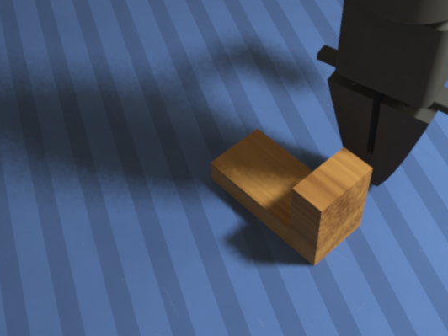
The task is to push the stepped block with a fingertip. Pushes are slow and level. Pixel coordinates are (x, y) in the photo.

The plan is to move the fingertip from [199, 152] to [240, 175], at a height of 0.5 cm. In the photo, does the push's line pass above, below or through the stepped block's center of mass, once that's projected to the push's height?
Through it

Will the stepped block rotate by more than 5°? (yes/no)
no
